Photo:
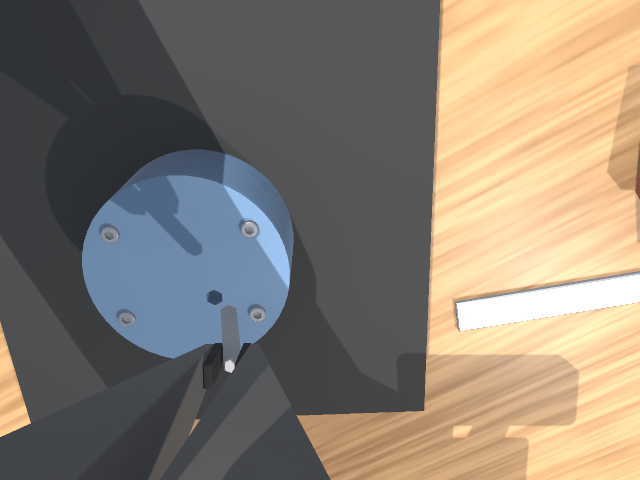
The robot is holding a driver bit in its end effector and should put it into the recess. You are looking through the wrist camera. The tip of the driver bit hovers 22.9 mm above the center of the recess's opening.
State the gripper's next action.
Tilt the driver bit's tail end 9° to the left and 4° further from the camera, pivoting on its leading end. Turn it 2° anticlockwise, as seen from its tail end. Shift the driver bit 6 mm to the left and 9 mm further from the camera. Then guide it straight in.

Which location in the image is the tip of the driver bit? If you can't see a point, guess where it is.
[228, 312]

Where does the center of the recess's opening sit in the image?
[214, 297]

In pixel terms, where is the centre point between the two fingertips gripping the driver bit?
[233, 353]

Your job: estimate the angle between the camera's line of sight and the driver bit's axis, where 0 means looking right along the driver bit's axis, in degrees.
29°

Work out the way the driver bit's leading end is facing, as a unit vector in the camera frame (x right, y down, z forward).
[-0.19, -0.37, 0.91]

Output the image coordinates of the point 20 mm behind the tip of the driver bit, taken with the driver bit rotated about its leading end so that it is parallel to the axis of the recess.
[219, 345]
